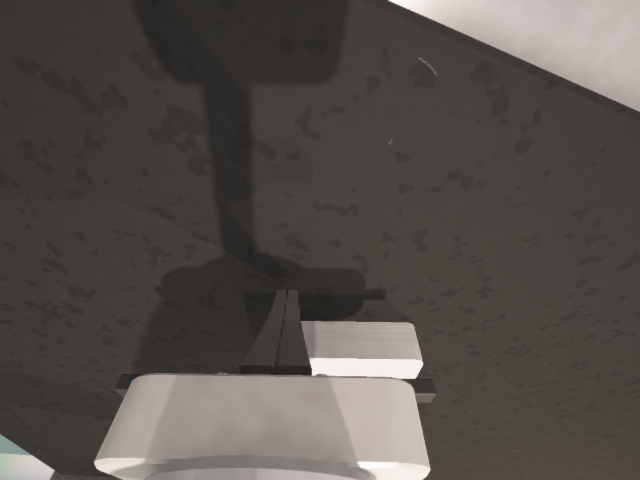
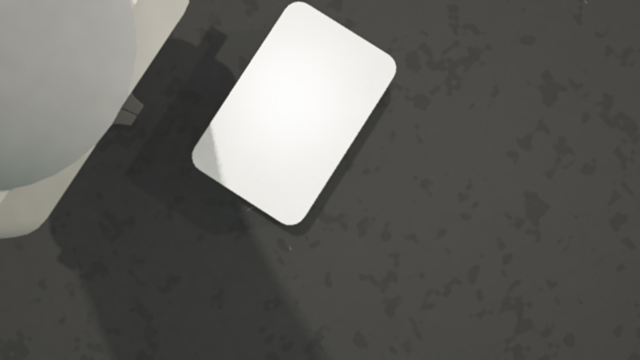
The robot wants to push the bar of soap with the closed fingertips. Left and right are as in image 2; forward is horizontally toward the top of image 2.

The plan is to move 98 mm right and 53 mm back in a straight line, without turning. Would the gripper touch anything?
Yes
